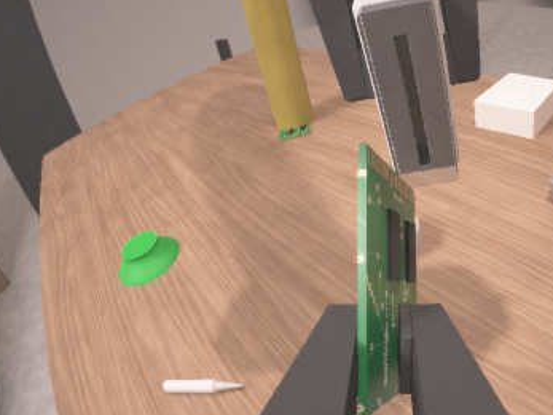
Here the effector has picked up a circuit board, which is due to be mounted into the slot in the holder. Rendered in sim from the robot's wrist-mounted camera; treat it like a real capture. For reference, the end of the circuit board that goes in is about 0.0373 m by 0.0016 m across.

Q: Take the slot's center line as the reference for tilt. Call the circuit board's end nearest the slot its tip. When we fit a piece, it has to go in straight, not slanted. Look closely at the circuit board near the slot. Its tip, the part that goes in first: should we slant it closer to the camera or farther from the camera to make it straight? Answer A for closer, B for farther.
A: B
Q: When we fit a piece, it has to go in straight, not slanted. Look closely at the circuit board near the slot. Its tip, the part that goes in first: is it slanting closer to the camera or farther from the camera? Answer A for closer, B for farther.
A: A
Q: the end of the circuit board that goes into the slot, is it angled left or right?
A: right
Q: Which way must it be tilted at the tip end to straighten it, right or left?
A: left
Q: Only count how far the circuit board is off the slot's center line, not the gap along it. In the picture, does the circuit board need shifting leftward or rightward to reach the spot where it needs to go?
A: It needs shifting rightward.
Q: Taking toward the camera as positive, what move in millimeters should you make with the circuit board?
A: 5.7 mm
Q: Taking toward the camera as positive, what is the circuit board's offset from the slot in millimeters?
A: -5.7 mm
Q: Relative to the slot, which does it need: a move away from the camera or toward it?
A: toward
